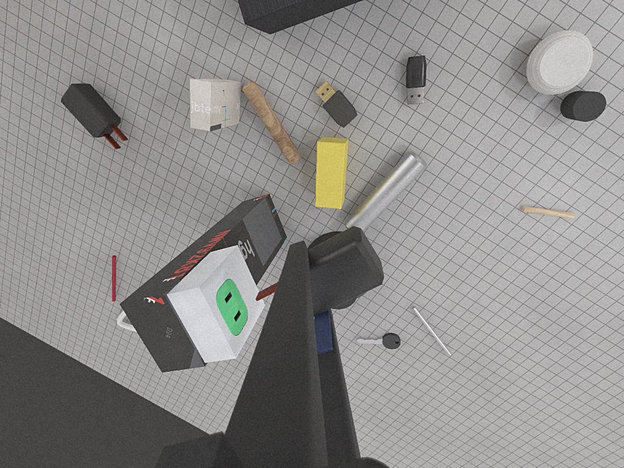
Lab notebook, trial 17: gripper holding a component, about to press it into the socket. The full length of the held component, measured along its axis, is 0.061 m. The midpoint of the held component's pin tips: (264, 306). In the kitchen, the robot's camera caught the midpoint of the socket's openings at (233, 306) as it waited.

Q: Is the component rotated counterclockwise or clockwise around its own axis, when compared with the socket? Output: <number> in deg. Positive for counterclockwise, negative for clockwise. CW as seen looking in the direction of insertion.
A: 1

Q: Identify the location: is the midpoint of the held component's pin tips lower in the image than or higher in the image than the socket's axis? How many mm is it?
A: lower, 3.0 mm

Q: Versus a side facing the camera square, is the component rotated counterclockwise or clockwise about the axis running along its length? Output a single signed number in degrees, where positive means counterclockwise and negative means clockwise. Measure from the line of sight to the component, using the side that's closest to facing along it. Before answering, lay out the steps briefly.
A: Across its tip, its midline runs from (256, 295) to (272, 316)
Square to the camera, that would run from (258, 293) to (270, 319)
So it's rolled about 24° counterclockwise
=> 24

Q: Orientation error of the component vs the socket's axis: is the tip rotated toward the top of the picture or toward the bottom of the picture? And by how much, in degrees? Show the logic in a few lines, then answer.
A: Tip at (264, 306)
50 mm back along its center line: (350, 262)
If it were straight, that would be at (359, 288)
The difference has a component of 26.6 px toward the top of the picture
At about 2.18 px/mm, that's 26.6 / 2.18 = 12.2 mm
Its rear end leans asin(12.2 / 50) = 14° that way, so its tip points toward the bottom of the picture
=> down, 14°

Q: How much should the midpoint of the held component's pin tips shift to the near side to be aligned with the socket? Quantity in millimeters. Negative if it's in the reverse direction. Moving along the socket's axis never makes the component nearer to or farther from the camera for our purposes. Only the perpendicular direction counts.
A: -12.3

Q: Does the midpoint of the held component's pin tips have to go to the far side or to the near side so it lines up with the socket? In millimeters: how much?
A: far side, 12.3 mm
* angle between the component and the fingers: 85°
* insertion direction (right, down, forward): [-0.92, 0.24, 0.31]
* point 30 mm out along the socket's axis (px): (280, 297)
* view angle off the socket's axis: 57°
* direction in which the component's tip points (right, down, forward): [-0.84, 0.47, 0.27]
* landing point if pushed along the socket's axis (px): (221, 314)
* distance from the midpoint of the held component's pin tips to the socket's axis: 12.7 mm
